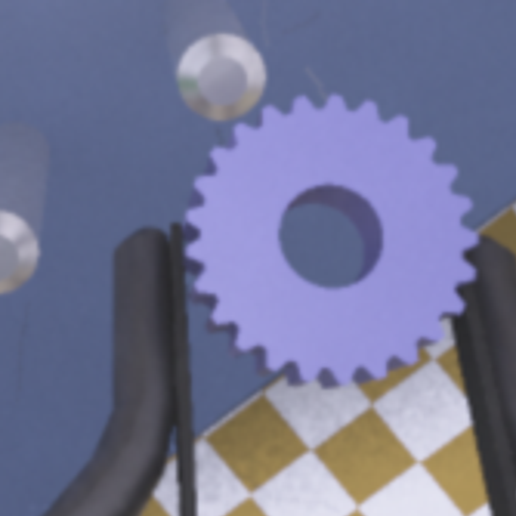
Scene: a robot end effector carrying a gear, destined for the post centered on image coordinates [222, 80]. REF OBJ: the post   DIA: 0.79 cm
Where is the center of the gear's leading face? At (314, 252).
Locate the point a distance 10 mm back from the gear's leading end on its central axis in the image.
(329, 237)
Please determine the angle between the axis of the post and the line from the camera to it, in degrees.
11°
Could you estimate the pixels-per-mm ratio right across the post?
11.2
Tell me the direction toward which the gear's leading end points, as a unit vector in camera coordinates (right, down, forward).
[0.05, 0.27, 0.96]
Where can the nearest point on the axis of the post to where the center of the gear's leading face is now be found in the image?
(228, 93)
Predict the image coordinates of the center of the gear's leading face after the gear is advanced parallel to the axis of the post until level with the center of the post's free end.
(306, 232)
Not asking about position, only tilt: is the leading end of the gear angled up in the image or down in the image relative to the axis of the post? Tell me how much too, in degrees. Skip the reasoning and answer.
down, 23°
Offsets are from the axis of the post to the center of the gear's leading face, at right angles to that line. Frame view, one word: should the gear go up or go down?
up
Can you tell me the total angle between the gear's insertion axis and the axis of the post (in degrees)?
23°
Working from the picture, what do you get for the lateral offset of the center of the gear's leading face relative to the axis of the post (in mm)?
16.0 mm
